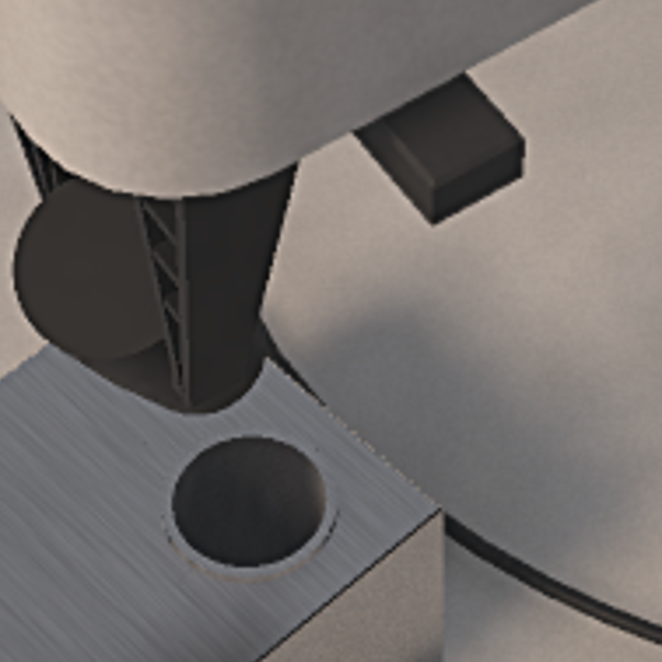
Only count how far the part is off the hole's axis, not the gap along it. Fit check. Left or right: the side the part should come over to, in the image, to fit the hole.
Right
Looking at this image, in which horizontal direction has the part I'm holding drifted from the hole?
To the left.
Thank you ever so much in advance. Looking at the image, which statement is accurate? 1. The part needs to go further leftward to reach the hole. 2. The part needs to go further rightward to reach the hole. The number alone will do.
2
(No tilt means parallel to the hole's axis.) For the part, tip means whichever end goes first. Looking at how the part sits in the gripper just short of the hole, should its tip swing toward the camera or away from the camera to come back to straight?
Its tip should swing 21.0° toward the camera.
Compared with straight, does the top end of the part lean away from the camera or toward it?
toward
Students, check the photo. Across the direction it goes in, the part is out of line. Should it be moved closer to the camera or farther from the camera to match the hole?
Farther
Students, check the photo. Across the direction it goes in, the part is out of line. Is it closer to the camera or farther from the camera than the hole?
Closer
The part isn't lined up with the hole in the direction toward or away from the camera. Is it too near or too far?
Too near
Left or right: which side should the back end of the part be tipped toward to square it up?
Right
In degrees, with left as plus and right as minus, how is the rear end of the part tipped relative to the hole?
+11.8°
